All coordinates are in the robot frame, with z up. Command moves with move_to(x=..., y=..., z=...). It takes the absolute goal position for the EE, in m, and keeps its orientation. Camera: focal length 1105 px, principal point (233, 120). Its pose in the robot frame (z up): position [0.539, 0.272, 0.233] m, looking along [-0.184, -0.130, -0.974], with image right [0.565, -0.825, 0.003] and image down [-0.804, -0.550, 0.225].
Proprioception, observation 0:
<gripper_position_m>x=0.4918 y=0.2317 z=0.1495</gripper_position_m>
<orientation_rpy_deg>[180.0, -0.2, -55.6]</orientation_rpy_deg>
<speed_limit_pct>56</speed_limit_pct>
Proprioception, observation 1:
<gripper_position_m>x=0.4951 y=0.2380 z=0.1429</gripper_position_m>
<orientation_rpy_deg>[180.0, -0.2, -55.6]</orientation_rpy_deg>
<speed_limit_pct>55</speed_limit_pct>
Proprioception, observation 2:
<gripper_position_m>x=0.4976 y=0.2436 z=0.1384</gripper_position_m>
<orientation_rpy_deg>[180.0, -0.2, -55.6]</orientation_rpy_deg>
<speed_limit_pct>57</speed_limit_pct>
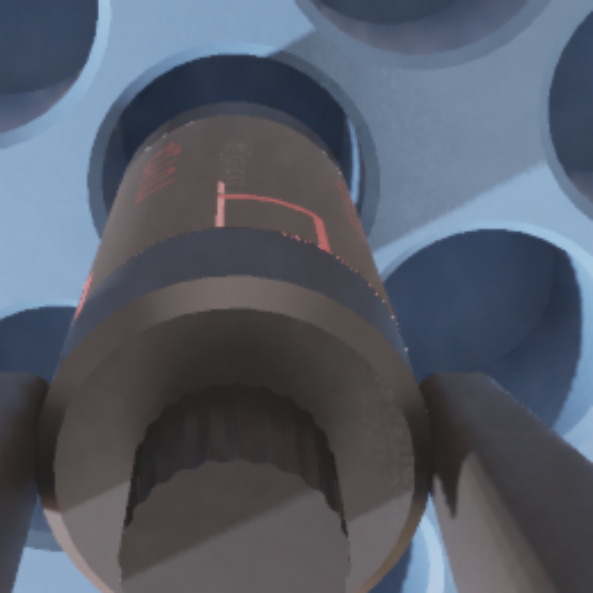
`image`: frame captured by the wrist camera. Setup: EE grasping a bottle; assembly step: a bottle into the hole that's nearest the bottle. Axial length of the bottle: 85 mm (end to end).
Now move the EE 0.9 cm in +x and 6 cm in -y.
move_to(x=0.5066, y=0.1836, z=0.1384)
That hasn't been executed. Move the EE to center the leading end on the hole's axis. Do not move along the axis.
move_to(x=0.5000, y=0.2453, z=0.1384)
